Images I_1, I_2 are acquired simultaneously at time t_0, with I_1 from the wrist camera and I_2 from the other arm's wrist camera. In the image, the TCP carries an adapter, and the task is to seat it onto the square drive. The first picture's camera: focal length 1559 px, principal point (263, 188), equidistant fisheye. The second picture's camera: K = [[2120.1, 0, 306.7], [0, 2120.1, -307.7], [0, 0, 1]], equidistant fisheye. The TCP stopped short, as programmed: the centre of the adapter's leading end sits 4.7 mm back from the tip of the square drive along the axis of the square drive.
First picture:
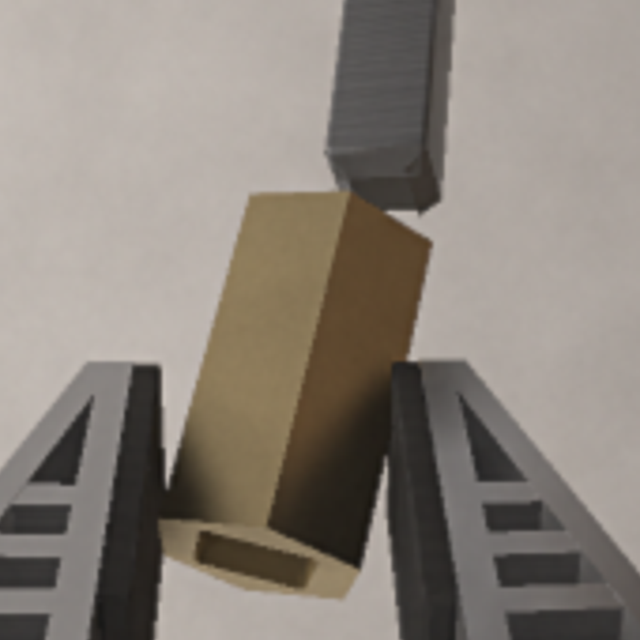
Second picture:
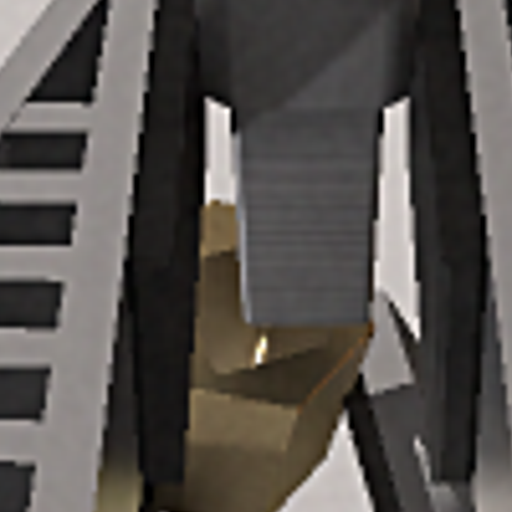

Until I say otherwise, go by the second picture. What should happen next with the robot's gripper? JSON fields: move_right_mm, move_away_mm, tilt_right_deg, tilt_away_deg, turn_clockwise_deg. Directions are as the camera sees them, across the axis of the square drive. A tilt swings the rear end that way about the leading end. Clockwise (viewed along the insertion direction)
{"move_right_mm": 4.1, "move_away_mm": -0.3, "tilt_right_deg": 7, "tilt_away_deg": -2, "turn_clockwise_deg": -21}
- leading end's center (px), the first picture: (334, 240)
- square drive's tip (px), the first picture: (382, 194)
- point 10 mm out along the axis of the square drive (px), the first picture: (372, 288)
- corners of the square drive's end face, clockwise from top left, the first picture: (332, 172), (416, 168), (430, 216), (349, 219)
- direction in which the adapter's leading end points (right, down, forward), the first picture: [0.23, -0.84, 0.50]
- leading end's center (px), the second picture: (254, 303)
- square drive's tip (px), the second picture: (307, 279)
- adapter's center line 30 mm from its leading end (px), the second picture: (221, 434)
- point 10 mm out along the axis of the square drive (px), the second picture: (307, 333)
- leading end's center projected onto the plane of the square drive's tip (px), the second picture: (253, 277)
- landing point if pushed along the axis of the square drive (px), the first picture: (339, 197)
